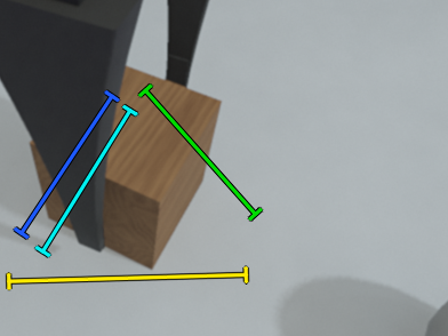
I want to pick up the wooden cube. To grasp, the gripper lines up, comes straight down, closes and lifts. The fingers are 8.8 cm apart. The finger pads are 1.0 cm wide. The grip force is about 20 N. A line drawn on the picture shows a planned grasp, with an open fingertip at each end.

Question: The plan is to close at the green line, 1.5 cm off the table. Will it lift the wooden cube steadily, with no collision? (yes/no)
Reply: no
